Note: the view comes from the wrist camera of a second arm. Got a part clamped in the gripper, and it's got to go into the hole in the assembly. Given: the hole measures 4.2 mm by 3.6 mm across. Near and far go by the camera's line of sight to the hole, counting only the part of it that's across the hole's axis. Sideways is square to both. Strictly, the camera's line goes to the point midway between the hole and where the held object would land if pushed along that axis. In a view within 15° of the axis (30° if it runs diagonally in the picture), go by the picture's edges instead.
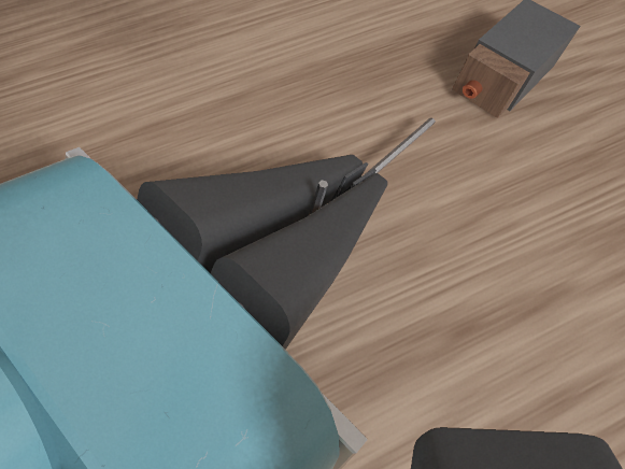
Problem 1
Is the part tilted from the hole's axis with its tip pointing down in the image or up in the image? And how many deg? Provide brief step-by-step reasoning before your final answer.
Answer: Tip at (432, 120)
30 mm back along its center line: (391, 156)
If it were straight, that would be at (390, 159)
The difference has a component of 2.0 px up in the image
At about 2.46 px/mm, that's 2.0 / 2.46 = 0.8 mm
Its back end leans asin(0.8 / 30) = 2° that way, so its tip points down in the image
=> down, 2°
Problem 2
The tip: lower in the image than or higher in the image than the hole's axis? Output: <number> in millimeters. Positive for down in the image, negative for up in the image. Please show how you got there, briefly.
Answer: Tip at (432, 120), hole at (469, 92)
Gap along the axis ≈ 25.8 mm
Pushed straight in, it lands at (464, 89)
Its miss has a component of 4.6 px up in the image
Scale that way ≈ 2.26 px/mm
Offset = 4.6 / 2.26 = 2.0 mm
=> -2.0
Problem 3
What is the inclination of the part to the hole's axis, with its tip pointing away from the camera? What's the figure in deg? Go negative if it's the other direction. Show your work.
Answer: If it were straight, the part would be seen about 49° from end-on
It's seen about 46° from end-on
Its back end leans 49 - 46 = 3° toward the camera, so its tip points away from the camera
=> +3
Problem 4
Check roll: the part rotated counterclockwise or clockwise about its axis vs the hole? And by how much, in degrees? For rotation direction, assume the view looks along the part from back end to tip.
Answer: Unclear from this view: probably between 24° clockwise and 22° counterclockwise. A closer look or another angle would help.
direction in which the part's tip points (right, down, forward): [0.73, -0.53, 0.44]
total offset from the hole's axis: 2.1 mm
